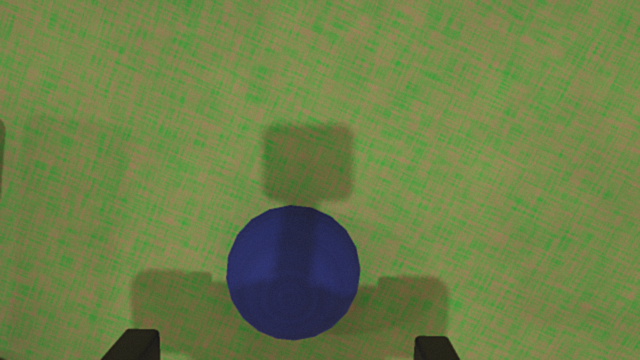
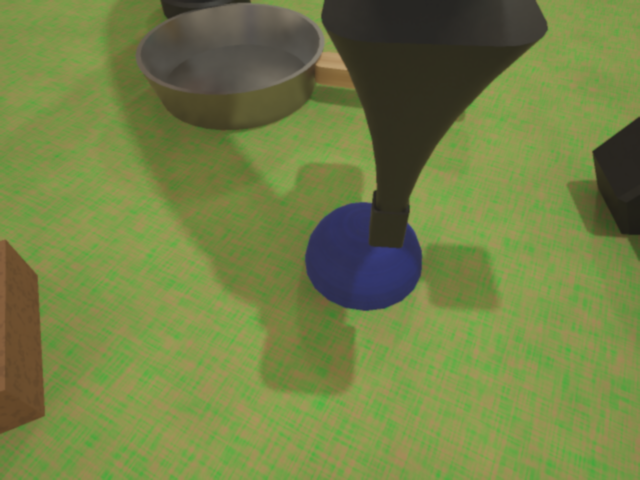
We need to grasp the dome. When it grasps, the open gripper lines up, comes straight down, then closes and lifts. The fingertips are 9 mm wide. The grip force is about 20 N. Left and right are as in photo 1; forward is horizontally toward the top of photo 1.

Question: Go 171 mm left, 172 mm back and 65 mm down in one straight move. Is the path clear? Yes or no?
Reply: No
